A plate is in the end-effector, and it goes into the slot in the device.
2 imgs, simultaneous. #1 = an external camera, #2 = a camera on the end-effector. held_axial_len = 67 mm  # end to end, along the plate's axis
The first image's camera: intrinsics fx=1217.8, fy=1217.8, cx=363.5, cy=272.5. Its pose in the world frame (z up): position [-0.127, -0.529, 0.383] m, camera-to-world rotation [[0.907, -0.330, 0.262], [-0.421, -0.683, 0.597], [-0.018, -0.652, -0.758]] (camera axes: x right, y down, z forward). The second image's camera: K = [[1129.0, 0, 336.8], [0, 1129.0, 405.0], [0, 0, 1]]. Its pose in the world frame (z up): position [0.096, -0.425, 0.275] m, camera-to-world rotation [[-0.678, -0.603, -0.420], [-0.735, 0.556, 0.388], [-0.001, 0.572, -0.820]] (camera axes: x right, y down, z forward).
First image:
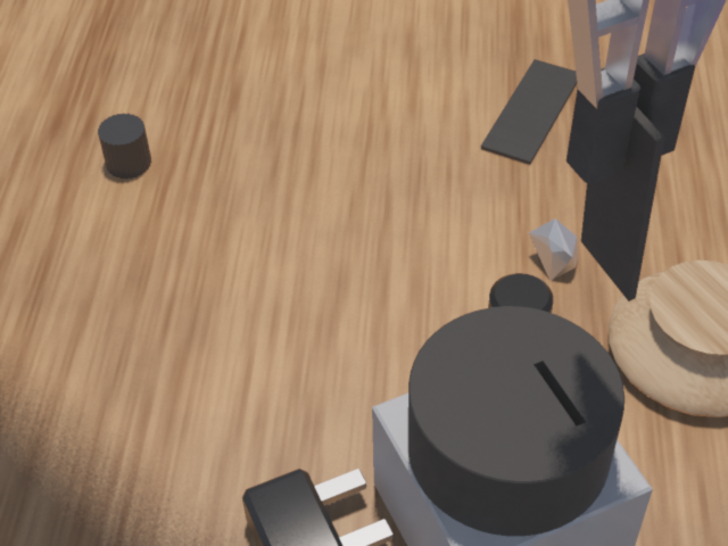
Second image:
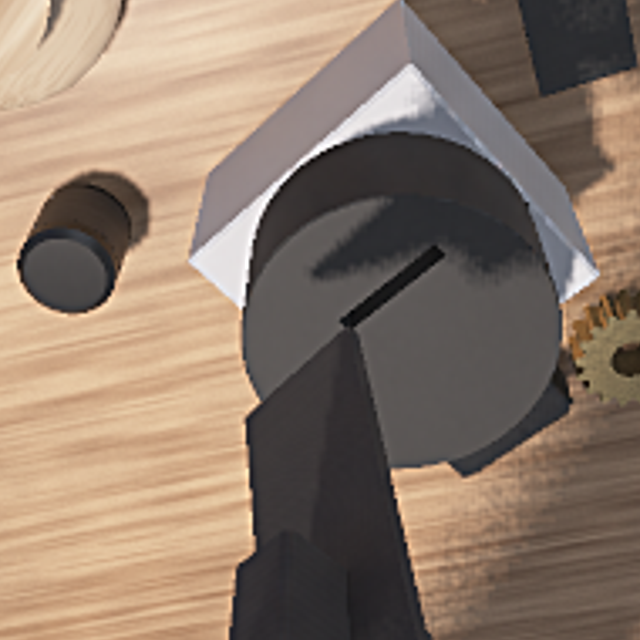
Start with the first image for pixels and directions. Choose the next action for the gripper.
Swing the plate's rear end 2 deg right and 6 deg to the far side, pivoting on its tip. Shift the plate 6.9 mm left and 16.3 mm to the near side. Then guide it straight in.
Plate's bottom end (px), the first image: (607, 269)
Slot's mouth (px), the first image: (559, 392)
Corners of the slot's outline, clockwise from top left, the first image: (533, 364), (543, 360), (586, 422), (576, 426)
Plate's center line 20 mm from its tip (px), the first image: (613, 226)
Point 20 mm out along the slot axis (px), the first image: (566, 352)
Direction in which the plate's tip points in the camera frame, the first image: [0.08, 0.57, 0.82]
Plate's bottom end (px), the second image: (300, 375)
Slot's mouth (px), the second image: (391, 288)
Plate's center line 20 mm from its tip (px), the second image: (311, 452)
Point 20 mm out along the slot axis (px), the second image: (395, 342)
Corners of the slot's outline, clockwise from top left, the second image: (338, 320), (435, 243), (446, 255), (349, 331)
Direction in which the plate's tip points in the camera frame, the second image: [-0.11, -0.59, 0.80]
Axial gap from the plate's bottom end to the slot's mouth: 40.1 mm
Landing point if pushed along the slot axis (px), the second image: (305, 260)
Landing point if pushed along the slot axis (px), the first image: (590, 355)
